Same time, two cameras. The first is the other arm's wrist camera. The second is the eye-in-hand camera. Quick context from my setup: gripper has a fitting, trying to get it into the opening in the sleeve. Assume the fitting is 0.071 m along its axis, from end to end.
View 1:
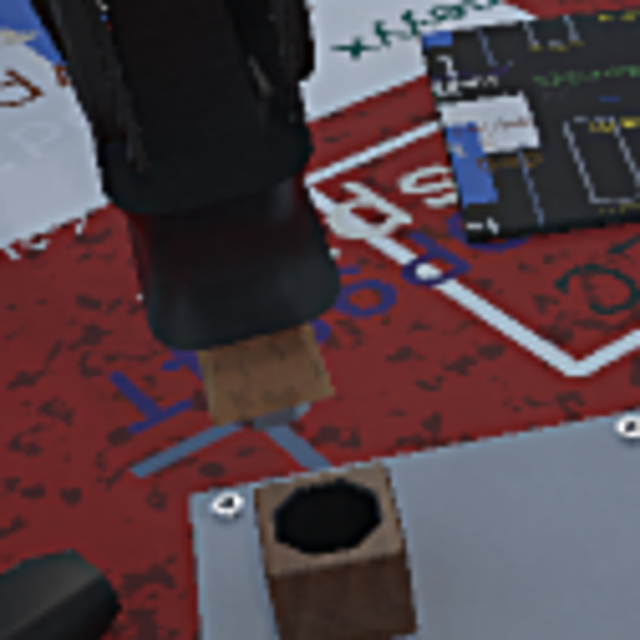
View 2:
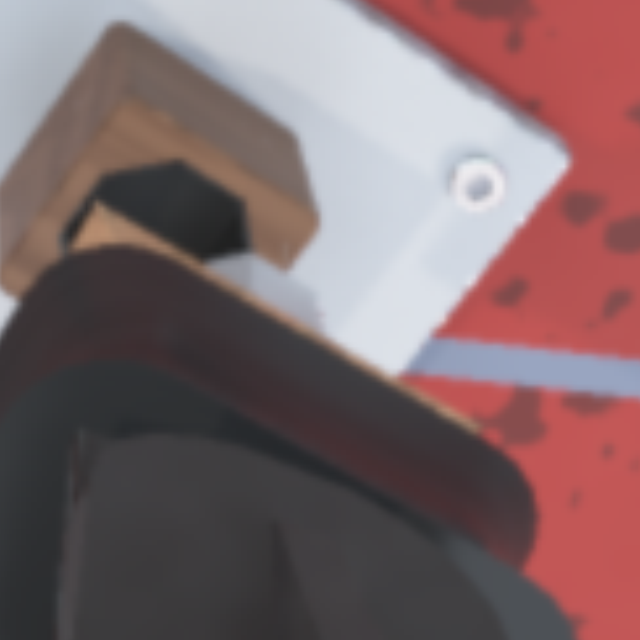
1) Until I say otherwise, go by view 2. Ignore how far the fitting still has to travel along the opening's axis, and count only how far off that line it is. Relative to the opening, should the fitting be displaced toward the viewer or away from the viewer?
Away from the viewer
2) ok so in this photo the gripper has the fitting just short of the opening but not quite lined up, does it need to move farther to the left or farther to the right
farther to the left
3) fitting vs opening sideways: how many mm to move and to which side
4 mm, left
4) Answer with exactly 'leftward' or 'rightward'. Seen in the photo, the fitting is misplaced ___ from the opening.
rightward
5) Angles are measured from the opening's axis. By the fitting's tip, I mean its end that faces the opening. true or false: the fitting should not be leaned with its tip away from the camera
true
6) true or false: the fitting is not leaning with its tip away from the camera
false
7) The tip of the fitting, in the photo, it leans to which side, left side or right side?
right
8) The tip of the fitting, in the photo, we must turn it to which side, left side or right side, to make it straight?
left
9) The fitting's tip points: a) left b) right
b
